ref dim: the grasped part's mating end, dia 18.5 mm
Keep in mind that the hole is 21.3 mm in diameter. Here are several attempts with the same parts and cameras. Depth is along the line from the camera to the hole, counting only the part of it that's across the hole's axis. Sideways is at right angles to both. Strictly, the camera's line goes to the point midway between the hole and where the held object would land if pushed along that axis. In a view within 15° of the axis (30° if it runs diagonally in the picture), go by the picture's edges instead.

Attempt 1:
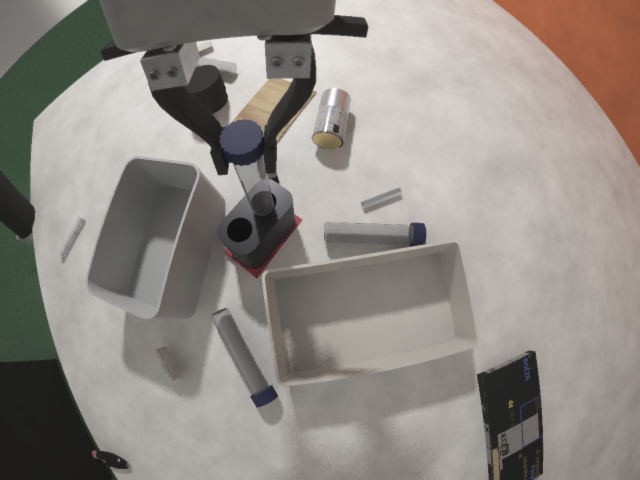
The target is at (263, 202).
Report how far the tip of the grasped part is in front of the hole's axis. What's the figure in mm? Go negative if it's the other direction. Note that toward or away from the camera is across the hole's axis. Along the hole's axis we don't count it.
+5.5
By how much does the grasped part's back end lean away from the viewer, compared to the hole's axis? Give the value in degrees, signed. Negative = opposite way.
-2.9
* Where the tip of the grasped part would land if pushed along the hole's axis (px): (263, 208)
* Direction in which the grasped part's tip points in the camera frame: [-0.06, 0.28, 0.96]
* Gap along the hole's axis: 5.5 mm

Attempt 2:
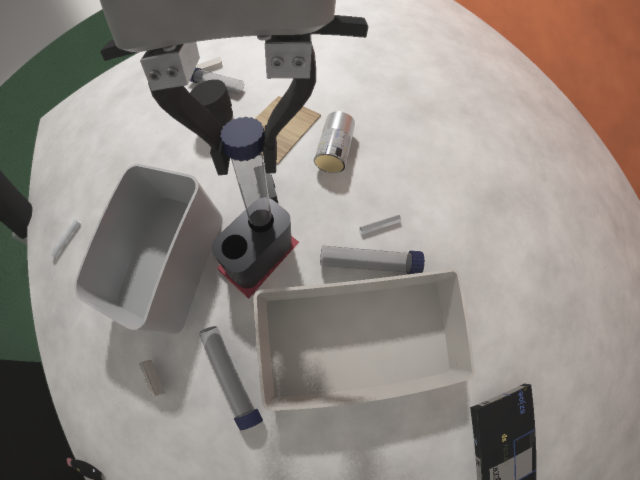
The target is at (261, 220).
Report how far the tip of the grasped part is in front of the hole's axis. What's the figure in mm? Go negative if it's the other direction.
0.0
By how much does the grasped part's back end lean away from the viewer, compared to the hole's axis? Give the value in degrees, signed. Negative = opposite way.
0.0
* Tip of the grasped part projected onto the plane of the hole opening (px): (261, 220)
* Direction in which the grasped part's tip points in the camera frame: [-0.07, 0.41, 0.91]
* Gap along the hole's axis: 7.3 mm

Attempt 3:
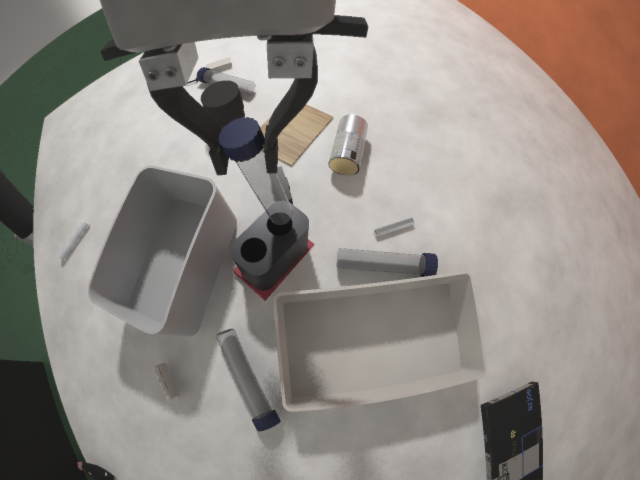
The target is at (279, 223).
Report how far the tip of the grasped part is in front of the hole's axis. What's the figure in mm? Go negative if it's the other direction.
-1.6
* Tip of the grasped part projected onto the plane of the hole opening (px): (282, 221)
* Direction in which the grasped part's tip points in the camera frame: [0.14, 0.39, 0.91]
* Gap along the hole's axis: 11.6 mm

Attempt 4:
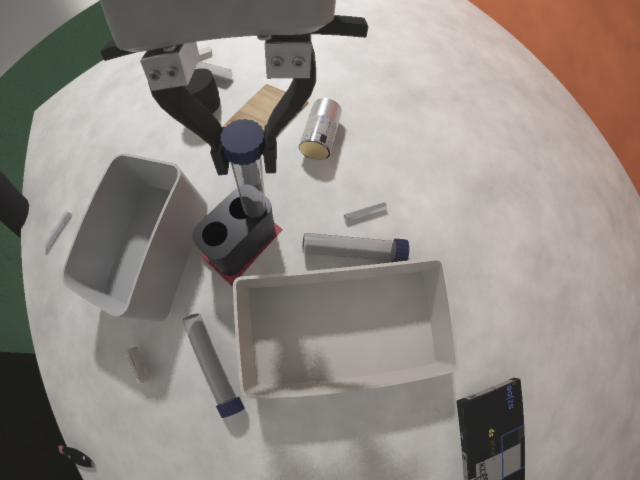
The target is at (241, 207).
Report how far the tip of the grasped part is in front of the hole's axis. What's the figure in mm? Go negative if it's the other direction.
+4.1
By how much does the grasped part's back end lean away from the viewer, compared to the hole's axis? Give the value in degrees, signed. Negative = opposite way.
-5.6
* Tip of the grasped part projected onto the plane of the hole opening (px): (254, 208)
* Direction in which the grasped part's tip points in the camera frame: [-0.13, 0.30, 0.95]
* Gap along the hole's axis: 1.3 mm

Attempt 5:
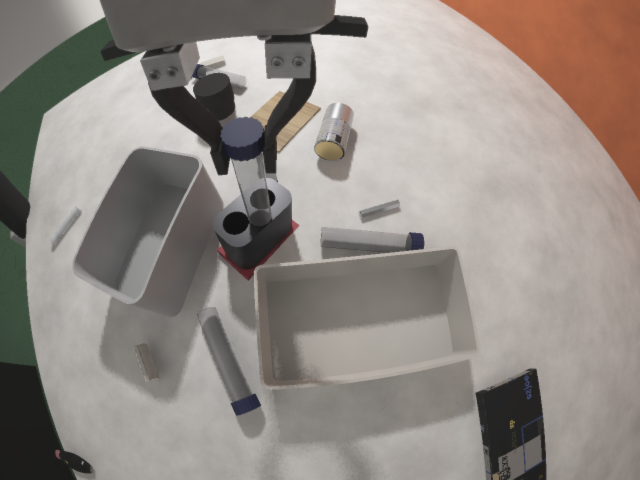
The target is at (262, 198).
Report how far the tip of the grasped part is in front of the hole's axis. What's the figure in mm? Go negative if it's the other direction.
+17.2
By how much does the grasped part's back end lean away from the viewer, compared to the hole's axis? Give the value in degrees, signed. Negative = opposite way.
-2.4
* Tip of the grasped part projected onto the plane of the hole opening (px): (260, 217)
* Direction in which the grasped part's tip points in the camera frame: [-0.07, 0.41, 0.91]
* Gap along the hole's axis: 1.3 mm

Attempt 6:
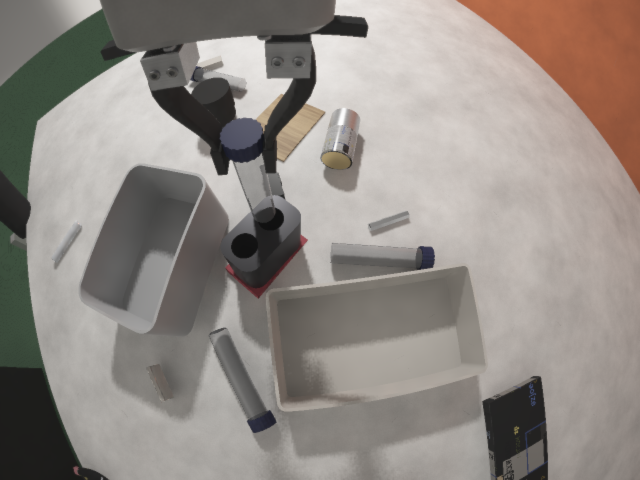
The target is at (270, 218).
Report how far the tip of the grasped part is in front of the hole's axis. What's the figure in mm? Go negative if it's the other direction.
-4.6
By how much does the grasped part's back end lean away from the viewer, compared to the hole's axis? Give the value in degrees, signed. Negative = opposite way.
-2.2
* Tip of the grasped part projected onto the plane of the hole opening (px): (264, 214)
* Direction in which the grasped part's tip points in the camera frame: [-0.04, 0.36, 0.93]
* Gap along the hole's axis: 3.4 mm

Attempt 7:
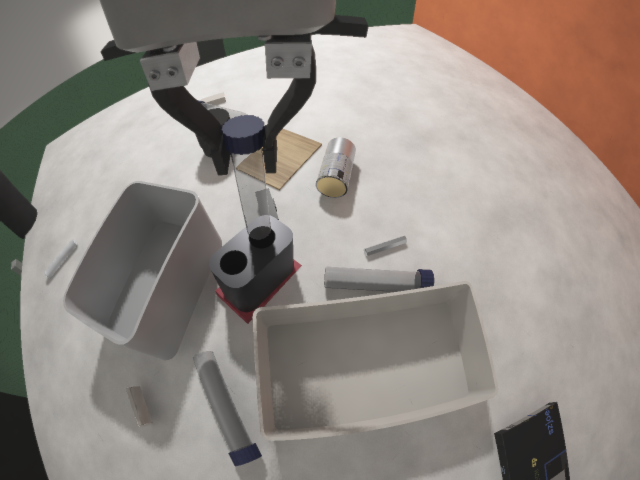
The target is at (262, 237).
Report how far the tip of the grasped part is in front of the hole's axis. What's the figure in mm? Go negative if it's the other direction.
-2.3
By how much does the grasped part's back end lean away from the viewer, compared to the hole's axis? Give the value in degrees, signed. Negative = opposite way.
0.0
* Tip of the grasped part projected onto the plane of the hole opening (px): (260, 234)
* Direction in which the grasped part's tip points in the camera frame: [-0.06, 0.57, 0.82]
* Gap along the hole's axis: 6.1 mm
